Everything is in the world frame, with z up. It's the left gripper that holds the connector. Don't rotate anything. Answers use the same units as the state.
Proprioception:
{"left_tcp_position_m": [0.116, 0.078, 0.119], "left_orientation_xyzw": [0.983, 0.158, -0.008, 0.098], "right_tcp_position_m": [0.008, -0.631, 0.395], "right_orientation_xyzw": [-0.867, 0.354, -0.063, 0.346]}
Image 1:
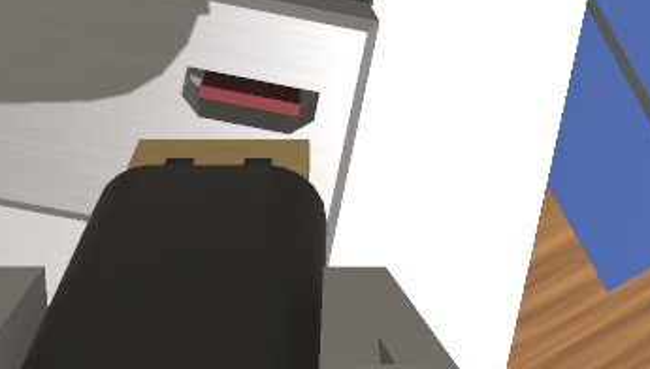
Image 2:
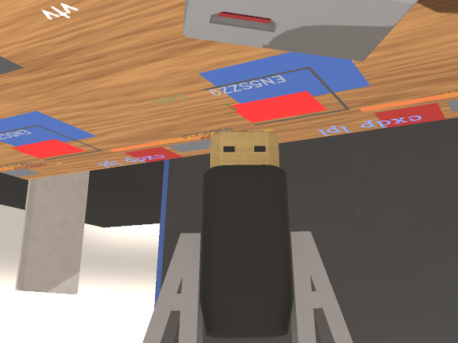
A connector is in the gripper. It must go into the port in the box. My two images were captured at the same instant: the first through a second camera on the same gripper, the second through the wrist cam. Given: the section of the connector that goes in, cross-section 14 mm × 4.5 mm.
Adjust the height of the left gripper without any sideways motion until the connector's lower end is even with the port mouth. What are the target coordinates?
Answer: [0.116, 0.078, 0.093]
